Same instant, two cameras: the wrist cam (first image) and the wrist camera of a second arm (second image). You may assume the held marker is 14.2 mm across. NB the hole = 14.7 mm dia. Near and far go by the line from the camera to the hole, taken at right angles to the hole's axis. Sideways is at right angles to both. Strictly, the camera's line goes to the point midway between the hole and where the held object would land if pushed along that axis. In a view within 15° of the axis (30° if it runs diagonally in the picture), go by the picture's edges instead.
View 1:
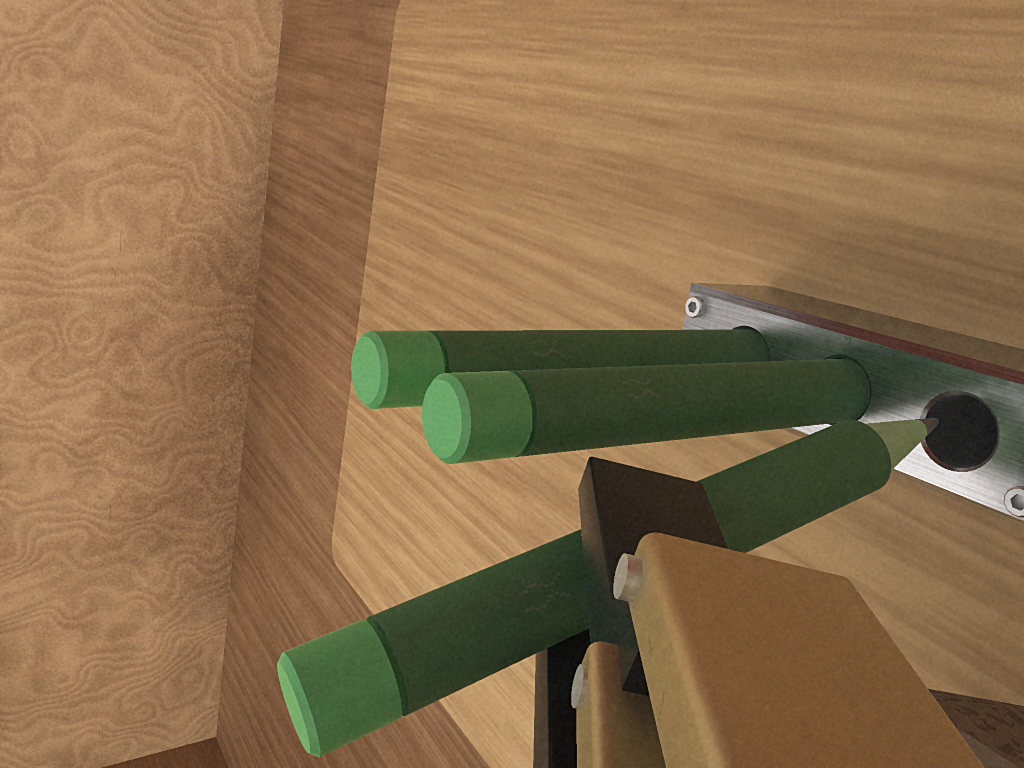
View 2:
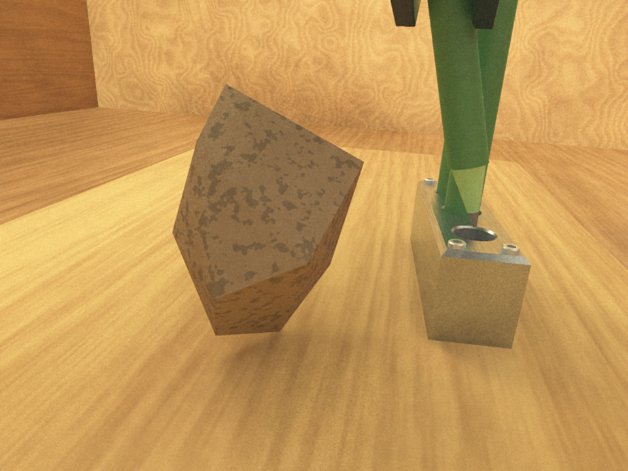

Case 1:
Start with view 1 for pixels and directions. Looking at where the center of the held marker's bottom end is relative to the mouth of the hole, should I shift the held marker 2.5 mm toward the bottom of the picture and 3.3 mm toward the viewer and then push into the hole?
No. Tilt the held marker's tail end 11.7° toward the top of the picture and 9.3° toward the viewer, pivoting on its leading end. Then make that move, and push it straight in.
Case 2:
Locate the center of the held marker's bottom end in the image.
(935,421)
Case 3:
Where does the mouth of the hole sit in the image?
(957,431)
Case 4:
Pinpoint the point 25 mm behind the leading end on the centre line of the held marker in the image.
(851,458)
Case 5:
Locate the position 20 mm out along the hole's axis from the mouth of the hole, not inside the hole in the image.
(901,438)
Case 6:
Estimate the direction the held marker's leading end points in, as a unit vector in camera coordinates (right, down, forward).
[0.86, -0.26, 0.45]
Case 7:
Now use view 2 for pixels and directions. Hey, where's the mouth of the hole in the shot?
(474,233)
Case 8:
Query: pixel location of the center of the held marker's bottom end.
(474,226)
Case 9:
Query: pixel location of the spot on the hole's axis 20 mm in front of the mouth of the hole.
(483,179)
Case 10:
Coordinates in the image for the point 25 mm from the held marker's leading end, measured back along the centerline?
(467,159)
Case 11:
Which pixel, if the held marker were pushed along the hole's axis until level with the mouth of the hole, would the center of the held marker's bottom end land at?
(474,229)
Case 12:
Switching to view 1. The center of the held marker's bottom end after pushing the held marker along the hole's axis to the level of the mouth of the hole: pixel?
(939,420)
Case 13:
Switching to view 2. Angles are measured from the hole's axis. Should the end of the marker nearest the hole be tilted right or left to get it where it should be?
left
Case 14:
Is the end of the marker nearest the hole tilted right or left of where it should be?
right
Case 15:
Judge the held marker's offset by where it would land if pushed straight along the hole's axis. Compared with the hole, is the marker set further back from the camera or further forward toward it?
Further back
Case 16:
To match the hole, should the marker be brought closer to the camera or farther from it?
Closer
